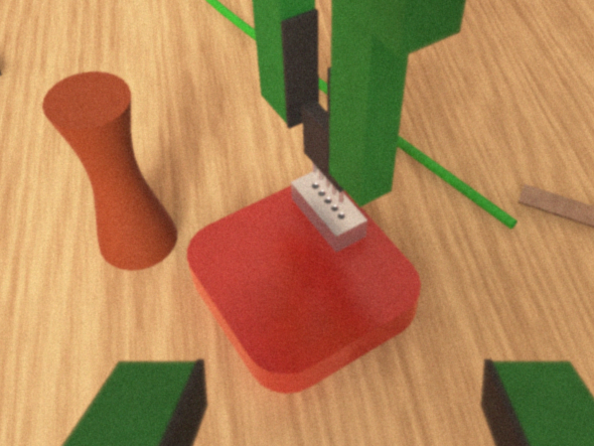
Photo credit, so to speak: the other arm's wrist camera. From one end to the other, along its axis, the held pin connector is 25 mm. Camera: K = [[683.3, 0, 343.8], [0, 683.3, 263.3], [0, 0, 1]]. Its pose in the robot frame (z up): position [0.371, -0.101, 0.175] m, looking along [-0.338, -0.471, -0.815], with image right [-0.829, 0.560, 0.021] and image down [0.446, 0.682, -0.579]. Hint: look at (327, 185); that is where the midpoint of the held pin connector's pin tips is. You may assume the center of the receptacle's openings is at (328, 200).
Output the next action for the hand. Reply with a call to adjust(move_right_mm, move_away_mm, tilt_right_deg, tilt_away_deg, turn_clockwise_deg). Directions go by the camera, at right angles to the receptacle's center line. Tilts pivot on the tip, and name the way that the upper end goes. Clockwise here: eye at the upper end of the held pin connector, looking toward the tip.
adjust(0.1, -0.2, 0, 0, 0)
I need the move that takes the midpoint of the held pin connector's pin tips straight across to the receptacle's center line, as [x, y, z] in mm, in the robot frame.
[0.0, 0.2, 0.0]
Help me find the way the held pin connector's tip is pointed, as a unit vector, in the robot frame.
[0.00, 0.01, -1.00]
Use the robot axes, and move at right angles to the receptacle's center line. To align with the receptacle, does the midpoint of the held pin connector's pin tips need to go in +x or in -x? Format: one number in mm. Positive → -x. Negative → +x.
0.0
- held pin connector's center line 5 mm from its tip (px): (327, 174)
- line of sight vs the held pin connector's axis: 42 degrees
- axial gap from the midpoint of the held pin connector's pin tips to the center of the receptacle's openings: 6.4 mm
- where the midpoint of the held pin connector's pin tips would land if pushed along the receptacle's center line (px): (327, 200)
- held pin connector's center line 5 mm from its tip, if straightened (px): (327, 174)
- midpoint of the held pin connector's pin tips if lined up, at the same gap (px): (328, 186)
